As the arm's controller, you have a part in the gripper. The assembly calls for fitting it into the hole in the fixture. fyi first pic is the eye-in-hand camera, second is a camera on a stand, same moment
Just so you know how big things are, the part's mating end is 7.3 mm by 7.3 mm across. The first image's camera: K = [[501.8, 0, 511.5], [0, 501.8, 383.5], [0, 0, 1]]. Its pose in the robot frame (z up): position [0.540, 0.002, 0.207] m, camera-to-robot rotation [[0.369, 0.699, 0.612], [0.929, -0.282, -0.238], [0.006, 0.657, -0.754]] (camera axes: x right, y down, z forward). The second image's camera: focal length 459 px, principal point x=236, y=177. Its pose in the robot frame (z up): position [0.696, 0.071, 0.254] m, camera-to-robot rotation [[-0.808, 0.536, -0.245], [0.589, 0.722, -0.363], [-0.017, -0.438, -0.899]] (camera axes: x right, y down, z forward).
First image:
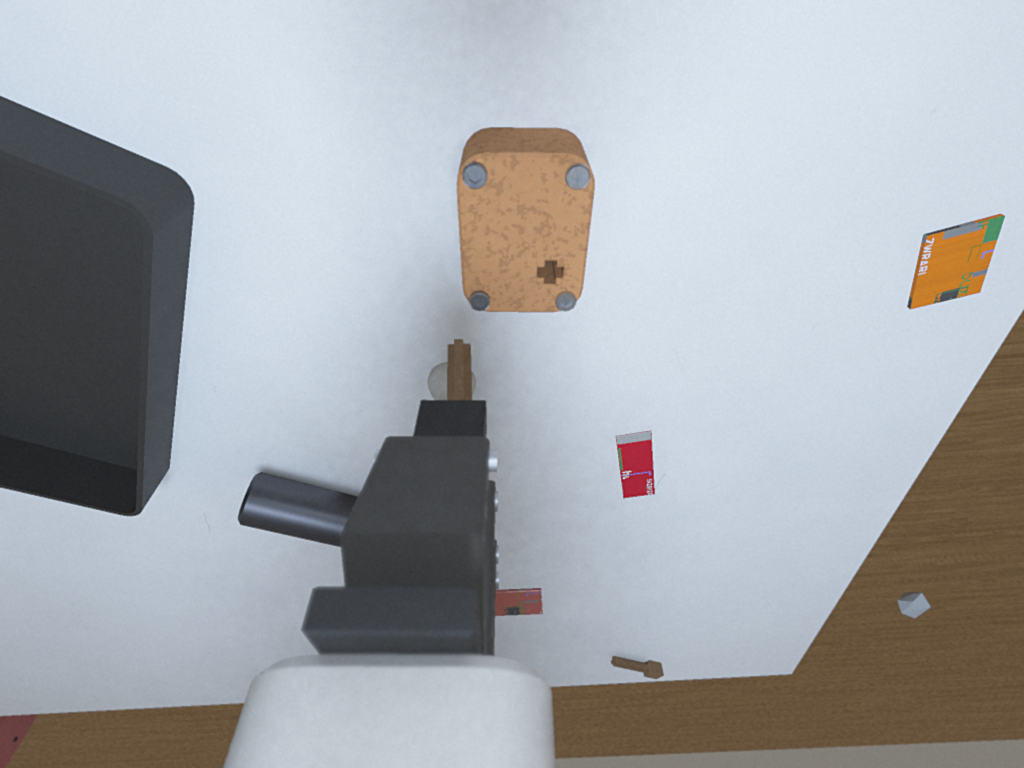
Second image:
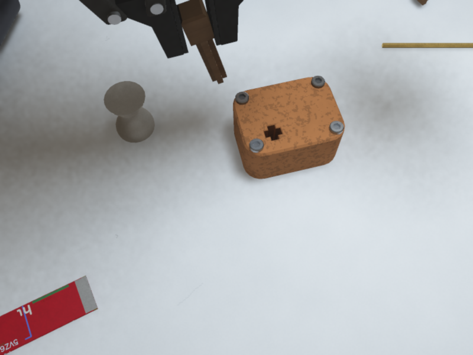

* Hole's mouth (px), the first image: x=550, y=273
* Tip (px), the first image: x=459, y=346
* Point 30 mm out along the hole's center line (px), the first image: x=557, y=327
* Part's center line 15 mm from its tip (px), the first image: x=459, y=383
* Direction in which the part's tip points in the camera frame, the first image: [-0.07, -0.79, 0.61]
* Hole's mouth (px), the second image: x=273, y=132
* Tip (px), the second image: x=219, y=77
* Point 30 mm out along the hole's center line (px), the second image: x=276, y=94
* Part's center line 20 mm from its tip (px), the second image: x=209, y=52
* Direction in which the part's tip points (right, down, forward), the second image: [0.19, 0.33, 0.93]
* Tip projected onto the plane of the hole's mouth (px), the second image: x=220, y=93
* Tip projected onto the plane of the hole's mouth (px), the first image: x=462, y=323
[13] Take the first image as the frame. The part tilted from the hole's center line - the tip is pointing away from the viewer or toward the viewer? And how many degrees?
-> Toward, 11°
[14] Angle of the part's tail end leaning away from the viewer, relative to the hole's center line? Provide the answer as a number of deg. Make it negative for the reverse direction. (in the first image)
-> 11
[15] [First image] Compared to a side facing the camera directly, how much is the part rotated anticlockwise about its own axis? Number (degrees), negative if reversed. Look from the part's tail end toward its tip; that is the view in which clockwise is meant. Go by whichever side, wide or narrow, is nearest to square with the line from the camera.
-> 3
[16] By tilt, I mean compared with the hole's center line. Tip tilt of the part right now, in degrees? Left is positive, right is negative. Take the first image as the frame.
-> +4°
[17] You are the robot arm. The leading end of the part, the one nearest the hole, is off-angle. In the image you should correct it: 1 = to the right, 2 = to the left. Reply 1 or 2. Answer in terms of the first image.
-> 1
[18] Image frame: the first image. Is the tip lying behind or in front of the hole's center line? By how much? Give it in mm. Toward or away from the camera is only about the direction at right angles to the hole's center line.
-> Behind, 20 mm
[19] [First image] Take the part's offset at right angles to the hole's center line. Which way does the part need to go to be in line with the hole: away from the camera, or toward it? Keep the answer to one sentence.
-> It needs to go toward the camera.
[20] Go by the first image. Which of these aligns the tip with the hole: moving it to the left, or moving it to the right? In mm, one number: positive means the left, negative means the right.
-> -29
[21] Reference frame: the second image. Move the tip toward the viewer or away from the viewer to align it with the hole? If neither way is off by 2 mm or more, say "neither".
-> Toward
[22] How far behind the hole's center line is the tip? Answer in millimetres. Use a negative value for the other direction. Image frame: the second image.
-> 23
